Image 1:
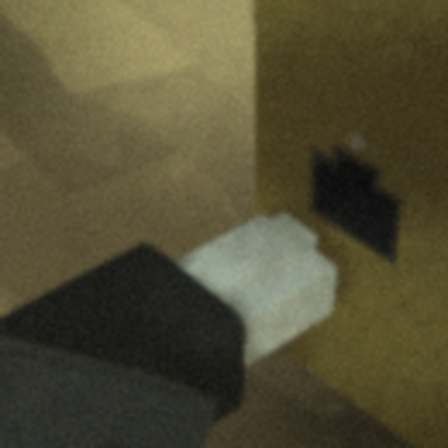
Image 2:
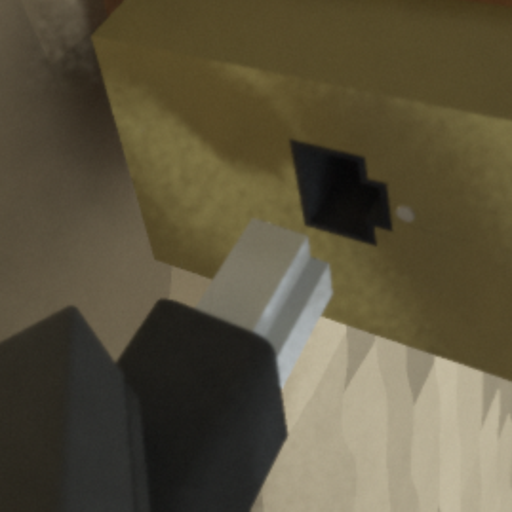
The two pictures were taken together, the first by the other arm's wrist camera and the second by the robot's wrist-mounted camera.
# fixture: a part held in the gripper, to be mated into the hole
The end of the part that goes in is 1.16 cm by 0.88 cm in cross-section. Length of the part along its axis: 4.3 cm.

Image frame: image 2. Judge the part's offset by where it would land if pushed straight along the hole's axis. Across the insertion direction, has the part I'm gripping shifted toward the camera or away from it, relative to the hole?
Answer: It has shifted away from the camera.

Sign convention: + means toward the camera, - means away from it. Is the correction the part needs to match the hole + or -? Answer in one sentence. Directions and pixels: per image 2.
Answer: The correction is +.

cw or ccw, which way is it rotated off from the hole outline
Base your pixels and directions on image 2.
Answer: cw

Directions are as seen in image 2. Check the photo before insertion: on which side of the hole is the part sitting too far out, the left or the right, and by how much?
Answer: The left, 0.8 mm

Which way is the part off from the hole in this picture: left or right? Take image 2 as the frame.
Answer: left
